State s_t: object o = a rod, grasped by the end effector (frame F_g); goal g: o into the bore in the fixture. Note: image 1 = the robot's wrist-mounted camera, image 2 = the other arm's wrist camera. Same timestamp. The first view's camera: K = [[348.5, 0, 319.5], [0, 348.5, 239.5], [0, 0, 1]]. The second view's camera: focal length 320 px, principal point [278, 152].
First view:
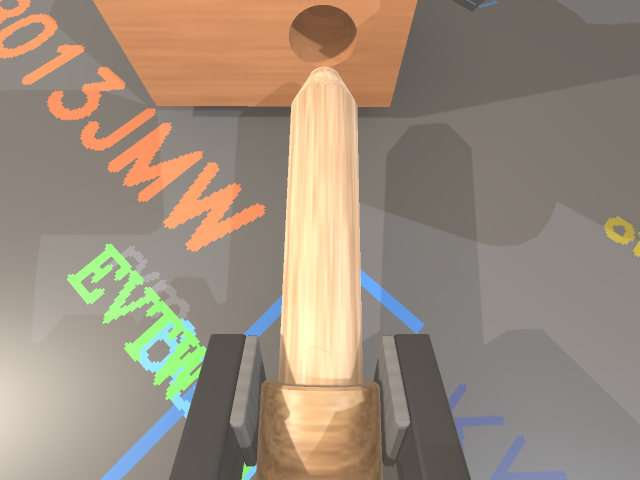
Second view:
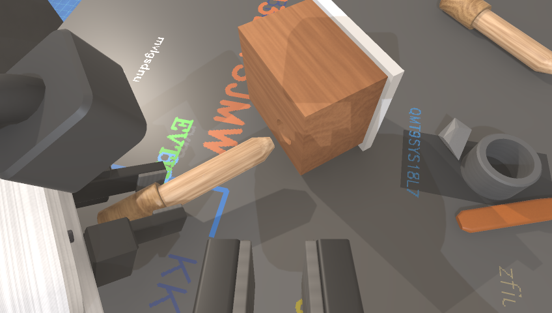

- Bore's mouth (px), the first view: [323, 38]
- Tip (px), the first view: [324, 77]
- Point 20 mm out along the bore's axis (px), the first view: [322, 107]
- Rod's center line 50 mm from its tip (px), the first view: [321, 293]
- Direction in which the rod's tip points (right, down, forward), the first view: [0.01, -0.95, 0.30]
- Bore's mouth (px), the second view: [283, 132]
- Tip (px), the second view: [271, 142]
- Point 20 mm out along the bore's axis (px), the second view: [252, 147]
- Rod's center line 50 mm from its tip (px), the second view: [191, 184]
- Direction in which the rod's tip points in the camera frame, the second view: [0.87, -0.47, 0.15]
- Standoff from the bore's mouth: 8.1 mm
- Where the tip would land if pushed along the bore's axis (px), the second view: [284, 135]
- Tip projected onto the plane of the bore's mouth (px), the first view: [324, 52]
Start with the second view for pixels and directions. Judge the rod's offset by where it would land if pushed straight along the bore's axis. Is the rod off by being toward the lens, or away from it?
Away from the lens, 2.9 mm.
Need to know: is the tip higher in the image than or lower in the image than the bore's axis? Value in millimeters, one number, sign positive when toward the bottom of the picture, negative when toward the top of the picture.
2.1
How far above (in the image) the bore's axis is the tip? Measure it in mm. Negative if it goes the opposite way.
-2.1
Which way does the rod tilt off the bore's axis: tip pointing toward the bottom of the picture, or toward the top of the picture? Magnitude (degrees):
Up, 2 degrees
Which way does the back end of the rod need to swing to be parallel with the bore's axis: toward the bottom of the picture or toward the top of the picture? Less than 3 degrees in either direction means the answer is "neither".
neither
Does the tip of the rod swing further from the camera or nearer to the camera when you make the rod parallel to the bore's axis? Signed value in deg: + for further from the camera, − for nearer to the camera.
4
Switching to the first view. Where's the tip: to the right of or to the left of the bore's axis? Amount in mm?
Right, 0.4 mm
